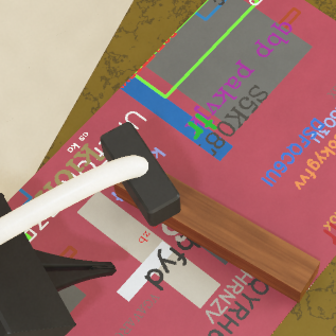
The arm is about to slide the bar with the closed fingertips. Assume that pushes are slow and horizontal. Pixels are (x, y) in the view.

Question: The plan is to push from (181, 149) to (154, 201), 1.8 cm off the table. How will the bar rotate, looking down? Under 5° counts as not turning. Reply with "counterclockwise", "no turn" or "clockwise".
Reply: counterclockwise
